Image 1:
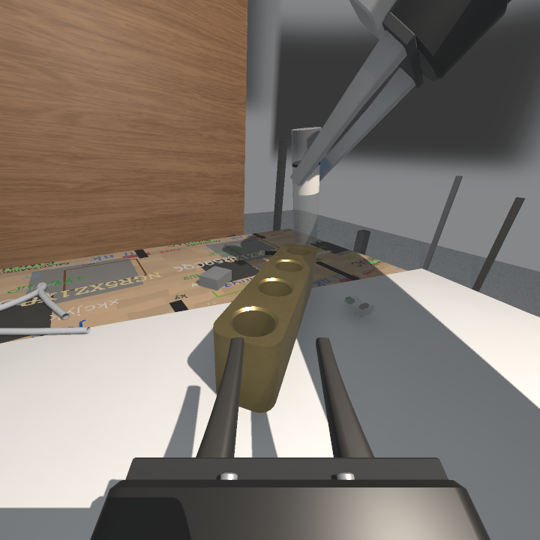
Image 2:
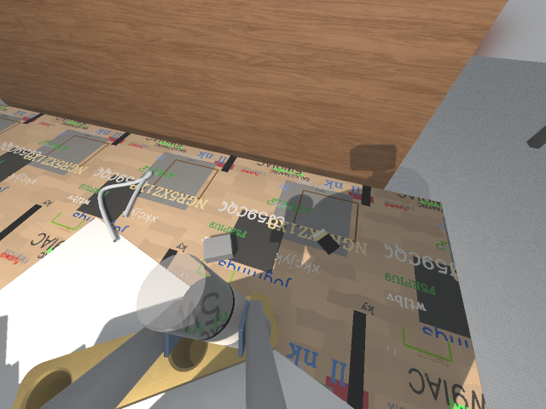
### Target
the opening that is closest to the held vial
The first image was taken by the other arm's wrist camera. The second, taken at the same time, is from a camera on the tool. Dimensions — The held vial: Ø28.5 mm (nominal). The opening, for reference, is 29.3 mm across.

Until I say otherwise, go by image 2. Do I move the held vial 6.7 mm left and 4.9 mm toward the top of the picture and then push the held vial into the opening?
No. Tilt the held vial's rear end 12.5 deg right, pivoting on its bottom. Then make that move, and slide it straight in.
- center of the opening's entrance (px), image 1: (298, 250)
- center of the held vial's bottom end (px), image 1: (305, 239)
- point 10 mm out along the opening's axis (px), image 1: (299, 242)
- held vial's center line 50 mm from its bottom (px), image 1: (305, 200)
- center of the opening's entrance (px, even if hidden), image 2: (248, 325)
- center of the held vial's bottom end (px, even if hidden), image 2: (254, 330)
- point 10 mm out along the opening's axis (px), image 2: (247, 323)
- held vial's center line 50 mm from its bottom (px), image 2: (233, 319)
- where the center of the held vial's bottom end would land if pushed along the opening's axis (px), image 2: (255, 331)
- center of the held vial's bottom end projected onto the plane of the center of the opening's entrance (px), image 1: (304, 250)
